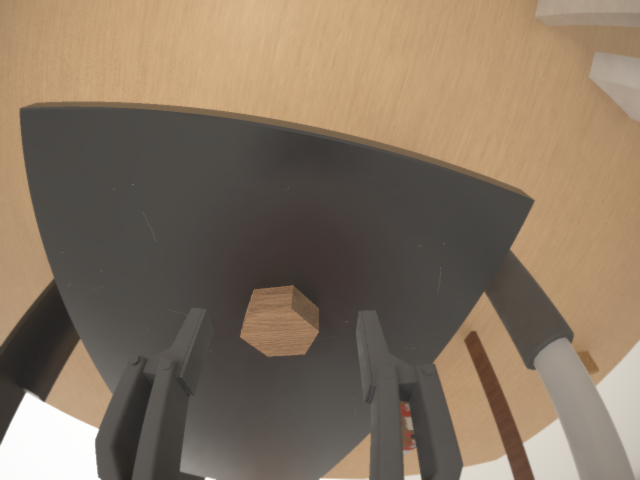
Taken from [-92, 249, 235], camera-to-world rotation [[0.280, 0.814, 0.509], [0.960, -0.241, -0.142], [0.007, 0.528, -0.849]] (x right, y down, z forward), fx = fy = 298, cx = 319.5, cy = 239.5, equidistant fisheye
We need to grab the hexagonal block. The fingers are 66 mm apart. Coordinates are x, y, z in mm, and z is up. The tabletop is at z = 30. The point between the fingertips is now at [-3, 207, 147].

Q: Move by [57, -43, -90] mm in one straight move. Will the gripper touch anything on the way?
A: No

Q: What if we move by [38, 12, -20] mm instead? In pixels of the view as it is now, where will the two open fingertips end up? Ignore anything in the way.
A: [270, 335] and [386, 333]

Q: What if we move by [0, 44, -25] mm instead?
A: [304, 266] and [437, 264]

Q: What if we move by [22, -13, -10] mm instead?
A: [215, 336] and [339, 339]

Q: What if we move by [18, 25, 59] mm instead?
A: [260, 460] and [445, 450]
